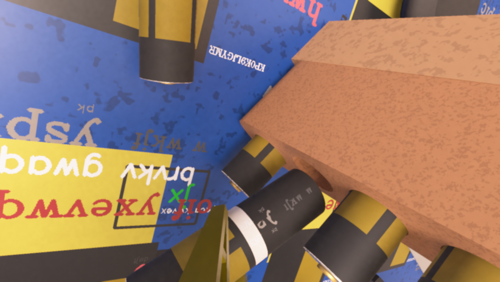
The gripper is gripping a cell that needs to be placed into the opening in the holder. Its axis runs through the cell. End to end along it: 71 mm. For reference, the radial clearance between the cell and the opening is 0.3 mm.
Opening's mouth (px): x=312, y=174
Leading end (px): x=306, y=190
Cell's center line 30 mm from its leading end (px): x=247, y=233
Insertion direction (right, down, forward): [0.69, -0.71, 0.17]
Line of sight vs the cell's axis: 62°
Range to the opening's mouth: 12.0 cm
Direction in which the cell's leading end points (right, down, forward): [0.80, -0.44, 0.40]
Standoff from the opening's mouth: 7.5 mm
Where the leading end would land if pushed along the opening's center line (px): x=318, y=177
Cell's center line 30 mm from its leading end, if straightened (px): x=256, y=247
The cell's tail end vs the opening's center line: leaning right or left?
Left
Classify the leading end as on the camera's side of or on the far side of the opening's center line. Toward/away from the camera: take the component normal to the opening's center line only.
Camera's side
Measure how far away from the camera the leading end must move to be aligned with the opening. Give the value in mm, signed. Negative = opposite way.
2.9
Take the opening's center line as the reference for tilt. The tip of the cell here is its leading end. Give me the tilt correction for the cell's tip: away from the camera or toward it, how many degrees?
Toward the camera, 18°
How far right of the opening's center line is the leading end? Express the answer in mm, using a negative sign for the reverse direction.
2.8
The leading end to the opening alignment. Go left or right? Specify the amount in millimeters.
Left, 2.8 mm
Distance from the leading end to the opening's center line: 4.0 mm
